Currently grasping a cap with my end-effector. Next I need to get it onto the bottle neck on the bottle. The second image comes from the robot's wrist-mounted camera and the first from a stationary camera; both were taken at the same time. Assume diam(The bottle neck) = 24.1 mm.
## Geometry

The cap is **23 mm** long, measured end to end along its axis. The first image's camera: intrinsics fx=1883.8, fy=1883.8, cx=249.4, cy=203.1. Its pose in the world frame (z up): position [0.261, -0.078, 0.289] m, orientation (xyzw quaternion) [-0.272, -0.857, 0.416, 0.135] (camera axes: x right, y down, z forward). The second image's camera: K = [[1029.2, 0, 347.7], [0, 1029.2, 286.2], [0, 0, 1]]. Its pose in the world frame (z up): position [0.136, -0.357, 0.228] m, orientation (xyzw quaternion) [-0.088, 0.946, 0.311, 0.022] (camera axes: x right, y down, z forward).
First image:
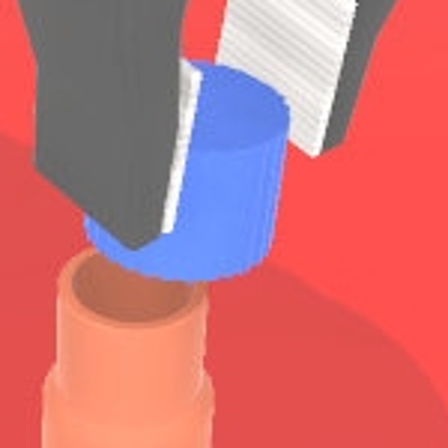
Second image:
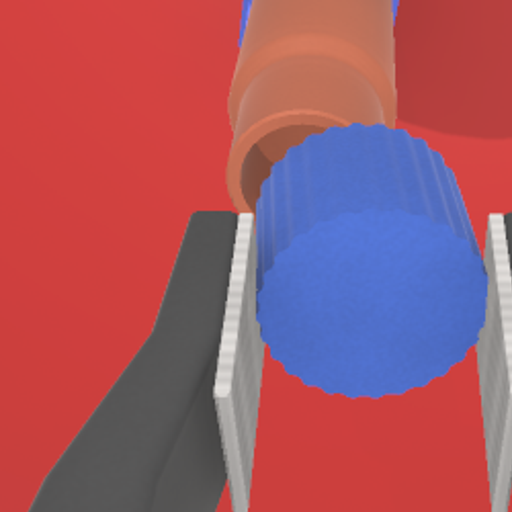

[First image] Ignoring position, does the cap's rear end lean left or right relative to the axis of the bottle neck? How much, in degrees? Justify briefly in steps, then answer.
Leading end at x=178, y=229
10 mm back along its center line: x=184, y=175
If it were straight, that would be at x=181, y=178
The difference has a component of 3.4 px right
At about 6.37 px/mm, that's 3.4 / 6.37 = 0.5 mm
Its rear end leans asin(0.5 / 10) = 3° that way, so its leading end points left
=> 3° right
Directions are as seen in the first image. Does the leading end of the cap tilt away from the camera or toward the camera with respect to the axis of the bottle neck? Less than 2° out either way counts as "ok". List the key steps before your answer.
If it were straight, the cap would be seen about 54° from end-on
It's seen about 58° from end-on
Its rear end leans 58 - 54 = 4° away from the camera, so its leading end points toward the camera
=> toward
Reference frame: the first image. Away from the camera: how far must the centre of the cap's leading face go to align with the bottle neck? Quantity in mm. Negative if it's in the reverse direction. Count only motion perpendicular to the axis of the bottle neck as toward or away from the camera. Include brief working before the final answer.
The first image: leading end at x=178, y=229, bottle neck at x=133, y=283
The second image: leading end at x=359, y=216, bottle neck at x=305, y=182
Let g be the gap along the axis, d the offset away from the first image's camera, and s the offset to the right in the first image
s ≈ 6.7 mm
In the first image it looks 8.9 mm out along the axis: 0.79 g + 0.62 d - 0.01 s = 8.9
In the second image it looks 4.0 mm out along the axis: 0.52 g - 0.68 d + 0.52 s = 4.0
Solving: g = 7.5 mm, d = 5.0 mm
=> -5.0
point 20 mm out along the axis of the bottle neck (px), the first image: x=137, y=181
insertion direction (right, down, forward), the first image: [-0.07, 0.81, 0.58]
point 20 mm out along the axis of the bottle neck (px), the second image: x=297, y=258
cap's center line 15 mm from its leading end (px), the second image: x=368, y=274
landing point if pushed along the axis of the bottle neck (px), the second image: x=359, y=189
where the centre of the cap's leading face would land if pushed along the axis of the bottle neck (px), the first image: x=176, y=266
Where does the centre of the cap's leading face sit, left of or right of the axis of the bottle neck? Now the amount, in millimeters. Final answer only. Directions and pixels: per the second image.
8.3 mm right
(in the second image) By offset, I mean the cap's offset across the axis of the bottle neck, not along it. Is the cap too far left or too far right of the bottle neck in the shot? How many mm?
Right, 8.3 mm
